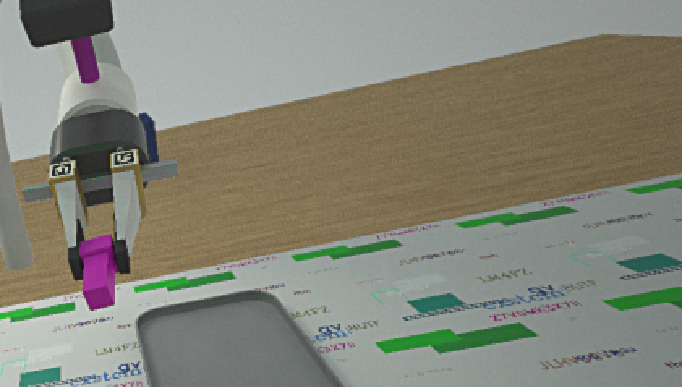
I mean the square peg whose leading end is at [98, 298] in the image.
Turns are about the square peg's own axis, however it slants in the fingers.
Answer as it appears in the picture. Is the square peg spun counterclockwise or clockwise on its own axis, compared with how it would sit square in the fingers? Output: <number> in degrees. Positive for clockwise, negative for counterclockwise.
-8
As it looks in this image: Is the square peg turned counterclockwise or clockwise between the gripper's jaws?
Counterclockwise
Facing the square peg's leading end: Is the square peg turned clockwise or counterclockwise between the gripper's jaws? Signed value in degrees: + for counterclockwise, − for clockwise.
8
